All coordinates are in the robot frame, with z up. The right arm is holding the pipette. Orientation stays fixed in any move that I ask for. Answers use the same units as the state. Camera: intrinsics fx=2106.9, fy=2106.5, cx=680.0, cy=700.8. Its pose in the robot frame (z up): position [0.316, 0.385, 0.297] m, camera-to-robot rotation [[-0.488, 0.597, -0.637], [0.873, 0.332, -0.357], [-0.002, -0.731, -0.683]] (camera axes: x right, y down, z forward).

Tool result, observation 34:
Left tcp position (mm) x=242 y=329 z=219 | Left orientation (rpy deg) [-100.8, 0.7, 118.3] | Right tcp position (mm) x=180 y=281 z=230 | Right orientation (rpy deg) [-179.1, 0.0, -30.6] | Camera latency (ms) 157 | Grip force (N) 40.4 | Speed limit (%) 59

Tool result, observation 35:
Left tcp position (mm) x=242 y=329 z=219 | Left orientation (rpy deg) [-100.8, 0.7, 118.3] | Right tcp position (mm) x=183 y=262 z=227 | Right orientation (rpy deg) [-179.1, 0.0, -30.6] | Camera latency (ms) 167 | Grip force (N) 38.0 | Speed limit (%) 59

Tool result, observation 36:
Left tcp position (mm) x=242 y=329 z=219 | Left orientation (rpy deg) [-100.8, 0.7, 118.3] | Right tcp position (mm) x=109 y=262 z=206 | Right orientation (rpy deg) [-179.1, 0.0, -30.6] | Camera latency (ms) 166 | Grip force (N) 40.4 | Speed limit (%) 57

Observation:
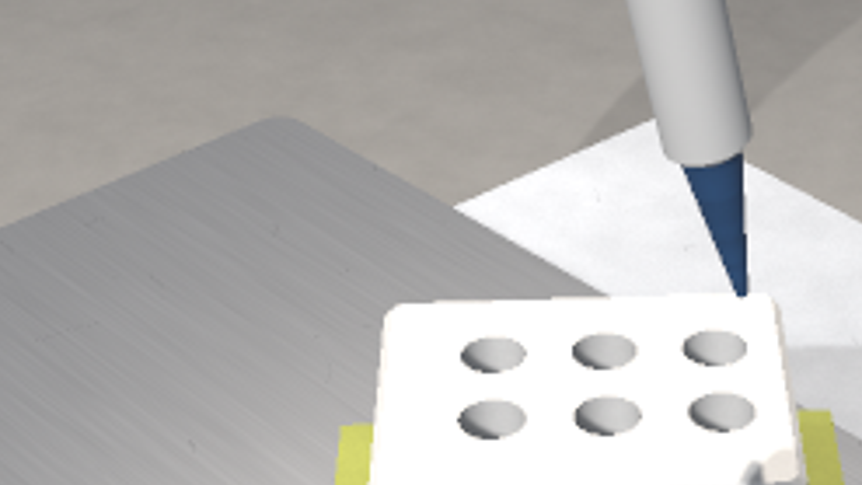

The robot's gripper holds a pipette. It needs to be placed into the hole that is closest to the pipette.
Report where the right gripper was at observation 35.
x=183 y=262 z=227

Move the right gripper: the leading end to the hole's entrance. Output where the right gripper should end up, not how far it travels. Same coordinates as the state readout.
x=111 y=260 z=187

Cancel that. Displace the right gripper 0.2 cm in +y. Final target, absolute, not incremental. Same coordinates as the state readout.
x=109 y=264 z=206
